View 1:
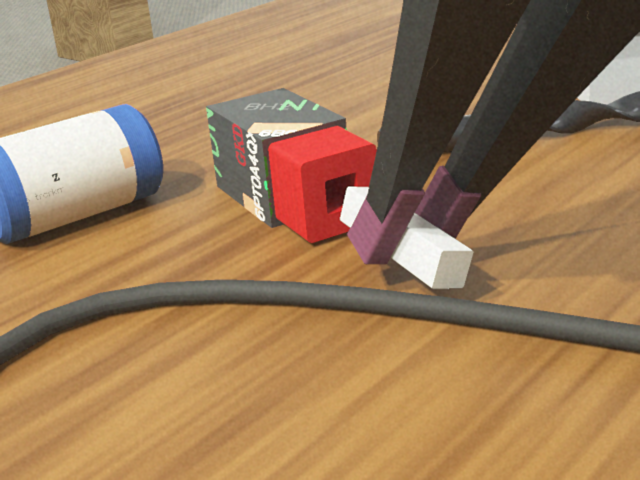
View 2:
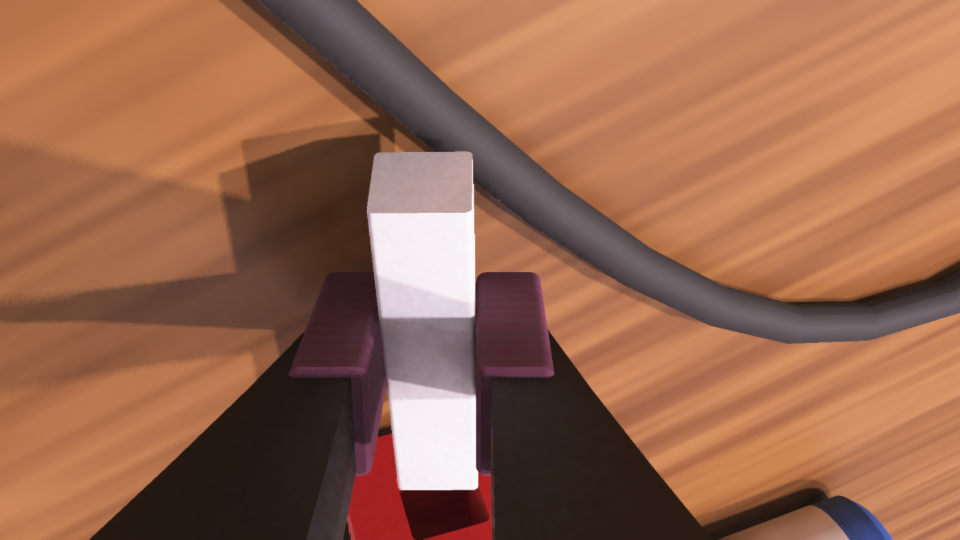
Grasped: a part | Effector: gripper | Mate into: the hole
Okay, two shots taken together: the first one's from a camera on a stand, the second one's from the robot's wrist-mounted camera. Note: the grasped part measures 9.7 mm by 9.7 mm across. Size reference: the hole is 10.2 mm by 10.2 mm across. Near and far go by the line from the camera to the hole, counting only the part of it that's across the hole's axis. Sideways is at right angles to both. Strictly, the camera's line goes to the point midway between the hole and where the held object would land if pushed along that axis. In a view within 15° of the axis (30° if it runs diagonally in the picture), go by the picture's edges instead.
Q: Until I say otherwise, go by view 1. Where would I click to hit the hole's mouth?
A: (341, 193)

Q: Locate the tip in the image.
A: (358, 204)

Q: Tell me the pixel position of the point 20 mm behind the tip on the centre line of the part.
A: (399, 232)

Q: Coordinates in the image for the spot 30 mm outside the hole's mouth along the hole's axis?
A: (401, 230)

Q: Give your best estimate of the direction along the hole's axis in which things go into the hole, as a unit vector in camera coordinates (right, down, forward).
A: [-0.49, -0.35, 0.80]

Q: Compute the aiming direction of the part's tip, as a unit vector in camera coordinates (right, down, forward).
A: [-0.48, -0.39, 0.78]

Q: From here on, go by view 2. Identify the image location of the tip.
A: (439, 457)

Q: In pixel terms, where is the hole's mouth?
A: (441, 498)

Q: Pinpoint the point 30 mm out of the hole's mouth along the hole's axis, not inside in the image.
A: (433, 346)

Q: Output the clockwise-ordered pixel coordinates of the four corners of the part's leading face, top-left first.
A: (402, 426), (478, 426), (478, 489), (397, 490)

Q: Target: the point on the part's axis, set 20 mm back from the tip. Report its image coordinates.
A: (432, 346)

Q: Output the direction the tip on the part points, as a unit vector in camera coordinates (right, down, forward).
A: [0.01, 0.74, 0.67]

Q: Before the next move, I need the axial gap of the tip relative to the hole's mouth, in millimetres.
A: 9.0

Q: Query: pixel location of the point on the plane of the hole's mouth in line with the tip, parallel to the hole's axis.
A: (441, 497)

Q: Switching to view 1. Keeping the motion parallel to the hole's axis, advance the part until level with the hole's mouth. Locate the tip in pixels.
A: (342, 194)

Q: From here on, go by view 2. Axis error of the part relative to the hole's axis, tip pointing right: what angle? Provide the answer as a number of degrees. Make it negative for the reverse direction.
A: 0

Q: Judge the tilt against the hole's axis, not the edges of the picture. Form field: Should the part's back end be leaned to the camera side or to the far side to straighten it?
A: The back end should be leaned 2° to the camera side.

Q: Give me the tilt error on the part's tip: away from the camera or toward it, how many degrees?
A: Toward the camera, 2°

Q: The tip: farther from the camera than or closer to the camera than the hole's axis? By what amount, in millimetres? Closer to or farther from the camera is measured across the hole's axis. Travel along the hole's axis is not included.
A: 0.2 mm farther

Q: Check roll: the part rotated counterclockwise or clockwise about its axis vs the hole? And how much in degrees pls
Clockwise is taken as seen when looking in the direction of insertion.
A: 17° clockwise

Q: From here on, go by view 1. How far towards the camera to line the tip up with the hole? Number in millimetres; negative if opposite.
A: 0.1
